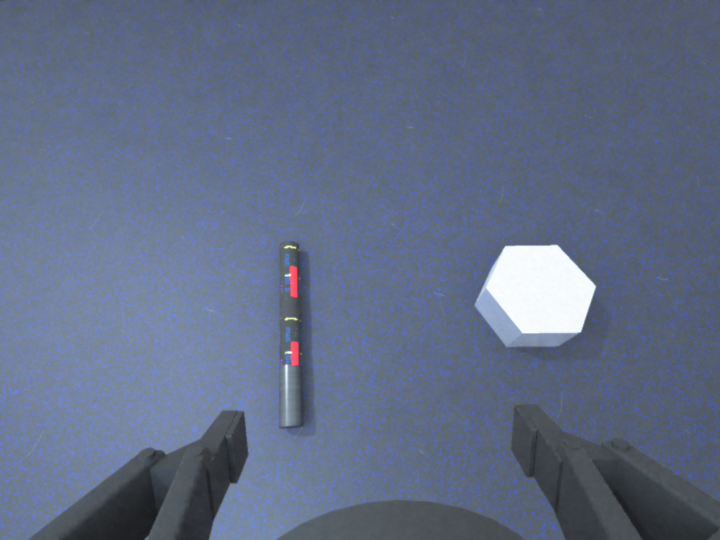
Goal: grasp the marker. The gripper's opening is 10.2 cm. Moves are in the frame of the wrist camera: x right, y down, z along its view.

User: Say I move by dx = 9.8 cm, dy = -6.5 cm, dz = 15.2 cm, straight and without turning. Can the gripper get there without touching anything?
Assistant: No
